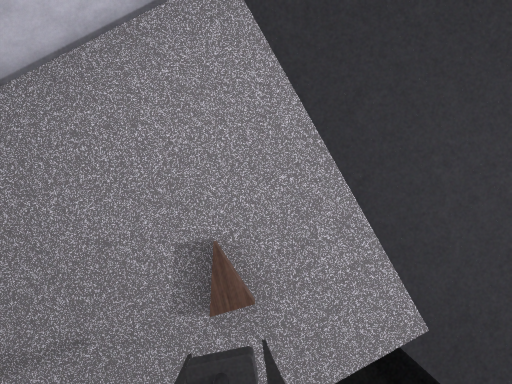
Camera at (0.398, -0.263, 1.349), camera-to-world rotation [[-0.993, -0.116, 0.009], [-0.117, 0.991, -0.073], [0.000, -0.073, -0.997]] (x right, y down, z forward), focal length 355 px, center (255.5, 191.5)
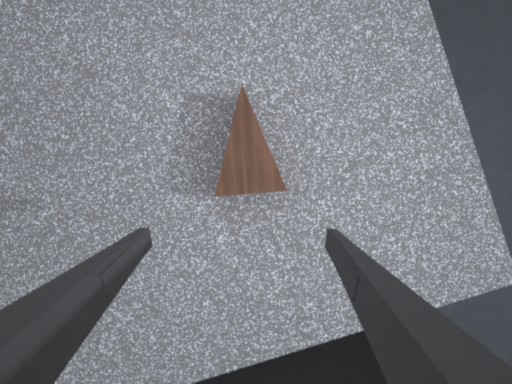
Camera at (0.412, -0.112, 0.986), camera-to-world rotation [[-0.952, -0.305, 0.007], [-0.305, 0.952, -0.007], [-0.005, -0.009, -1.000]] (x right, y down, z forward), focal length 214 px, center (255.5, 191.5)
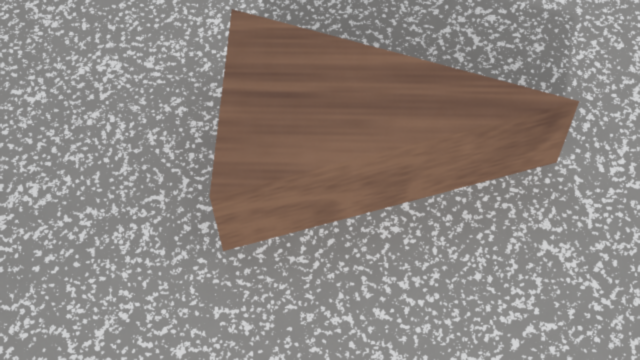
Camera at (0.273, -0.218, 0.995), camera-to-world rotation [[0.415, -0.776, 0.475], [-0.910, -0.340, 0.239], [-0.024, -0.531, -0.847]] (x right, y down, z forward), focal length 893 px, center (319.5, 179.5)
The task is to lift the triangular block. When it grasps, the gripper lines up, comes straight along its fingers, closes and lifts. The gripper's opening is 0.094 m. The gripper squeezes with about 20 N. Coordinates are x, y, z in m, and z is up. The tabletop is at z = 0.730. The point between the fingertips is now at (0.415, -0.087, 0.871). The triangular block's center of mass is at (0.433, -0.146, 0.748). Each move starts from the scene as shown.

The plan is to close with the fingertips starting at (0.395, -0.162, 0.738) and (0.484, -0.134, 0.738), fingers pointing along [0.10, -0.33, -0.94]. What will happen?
It's held firmly, and lifts cleanly.

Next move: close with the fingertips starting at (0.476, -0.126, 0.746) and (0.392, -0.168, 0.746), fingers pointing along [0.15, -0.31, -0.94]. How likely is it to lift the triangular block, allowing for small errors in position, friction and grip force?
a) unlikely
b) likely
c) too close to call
b

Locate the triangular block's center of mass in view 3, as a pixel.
(339, 129)

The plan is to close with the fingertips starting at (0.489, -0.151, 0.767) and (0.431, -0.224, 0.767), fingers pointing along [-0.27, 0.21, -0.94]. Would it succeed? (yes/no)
no

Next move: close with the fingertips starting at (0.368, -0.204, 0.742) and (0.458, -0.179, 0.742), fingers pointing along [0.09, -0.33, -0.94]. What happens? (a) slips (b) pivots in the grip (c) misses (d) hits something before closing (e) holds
d

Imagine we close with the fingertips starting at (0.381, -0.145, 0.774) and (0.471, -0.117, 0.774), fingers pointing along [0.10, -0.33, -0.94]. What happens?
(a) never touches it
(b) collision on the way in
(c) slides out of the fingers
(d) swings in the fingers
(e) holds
a
